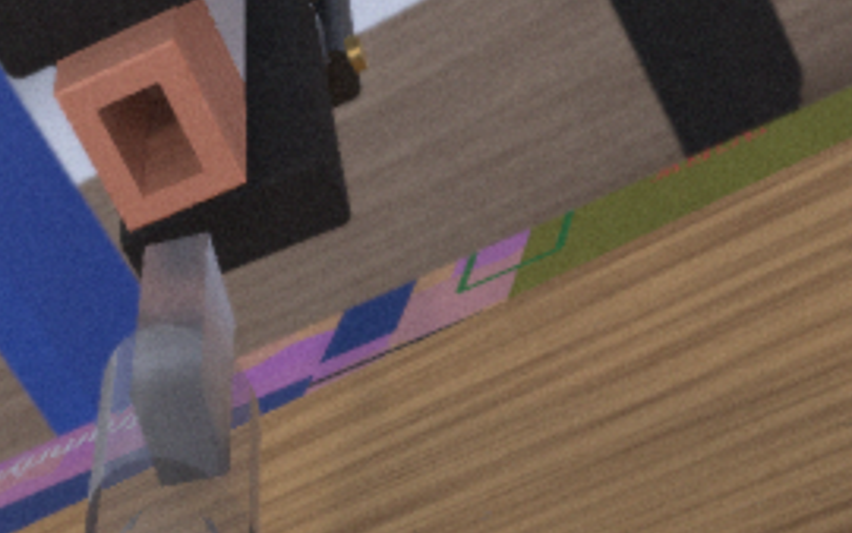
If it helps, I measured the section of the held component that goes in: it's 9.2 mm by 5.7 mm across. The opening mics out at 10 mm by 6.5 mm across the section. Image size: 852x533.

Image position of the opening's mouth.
(150, 141)

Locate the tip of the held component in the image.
(190, 280)

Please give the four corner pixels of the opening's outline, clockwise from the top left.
(95, 110), (158, 81), (205, 171), (143, 197)

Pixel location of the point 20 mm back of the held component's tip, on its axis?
(181, 415)

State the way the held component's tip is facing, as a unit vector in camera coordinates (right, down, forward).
[0.06, -0.68, 0.73]

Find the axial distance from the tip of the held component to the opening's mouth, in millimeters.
16

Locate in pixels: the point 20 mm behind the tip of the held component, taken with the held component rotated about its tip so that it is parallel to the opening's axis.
(186, 413)

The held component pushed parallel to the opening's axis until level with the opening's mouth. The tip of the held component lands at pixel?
(193, 191)

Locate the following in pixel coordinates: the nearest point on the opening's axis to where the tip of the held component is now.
(145, 228)

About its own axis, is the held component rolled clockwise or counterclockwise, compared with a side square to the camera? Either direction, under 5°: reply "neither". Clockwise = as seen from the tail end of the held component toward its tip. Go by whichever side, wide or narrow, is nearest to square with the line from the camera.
counterclockwise

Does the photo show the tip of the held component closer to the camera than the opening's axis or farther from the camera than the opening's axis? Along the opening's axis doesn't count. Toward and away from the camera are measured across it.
farther

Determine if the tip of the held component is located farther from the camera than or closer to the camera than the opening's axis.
farther

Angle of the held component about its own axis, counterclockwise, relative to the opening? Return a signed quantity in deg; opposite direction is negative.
-10

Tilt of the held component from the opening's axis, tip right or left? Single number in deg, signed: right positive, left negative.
1
